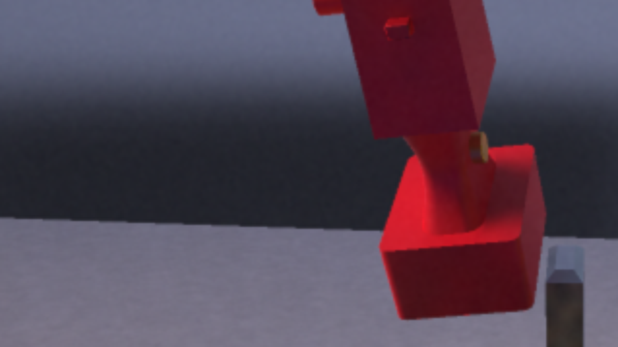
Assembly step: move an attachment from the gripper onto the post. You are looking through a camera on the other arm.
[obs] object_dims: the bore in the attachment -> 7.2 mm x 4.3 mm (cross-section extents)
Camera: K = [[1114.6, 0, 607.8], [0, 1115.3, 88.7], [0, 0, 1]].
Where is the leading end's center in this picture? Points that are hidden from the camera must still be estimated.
x=476, y=264
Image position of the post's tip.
x=565, y=257
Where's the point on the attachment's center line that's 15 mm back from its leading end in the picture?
x=446, y=132
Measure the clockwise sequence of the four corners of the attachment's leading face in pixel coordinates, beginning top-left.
x=426, y=221, x=547, y=211, x=534, y=312, x=397, y=323
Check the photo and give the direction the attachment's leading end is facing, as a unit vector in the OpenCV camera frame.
[0.13, 0.87, 0.48]
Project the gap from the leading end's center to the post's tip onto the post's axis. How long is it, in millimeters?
1.8 mm
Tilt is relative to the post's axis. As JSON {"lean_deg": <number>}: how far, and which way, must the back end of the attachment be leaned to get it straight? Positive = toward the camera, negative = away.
{"lean_deg": -6}
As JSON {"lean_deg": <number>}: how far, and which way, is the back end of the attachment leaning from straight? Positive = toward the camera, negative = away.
{"lean_deg": 6}
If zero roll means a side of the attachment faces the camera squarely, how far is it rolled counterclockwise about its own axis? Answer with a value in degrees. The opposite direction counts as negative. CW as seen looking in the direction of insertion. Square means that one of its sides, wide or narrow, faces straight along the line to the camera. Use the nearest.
-15
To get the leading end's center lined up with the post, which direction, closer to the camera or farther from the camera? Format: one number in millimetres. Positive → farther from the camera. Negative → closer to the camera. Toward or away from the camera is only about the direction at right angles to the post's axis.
3.8
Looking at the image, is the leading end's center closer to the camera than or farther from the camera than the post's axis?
Closer
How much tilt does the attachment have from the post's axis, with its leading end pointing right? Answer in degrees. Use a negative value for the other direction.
8
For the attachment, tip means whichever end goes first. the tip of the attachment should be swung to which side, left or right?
left
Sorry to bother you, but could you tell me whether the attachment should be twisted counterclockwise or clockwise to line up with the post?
Counterclockwise
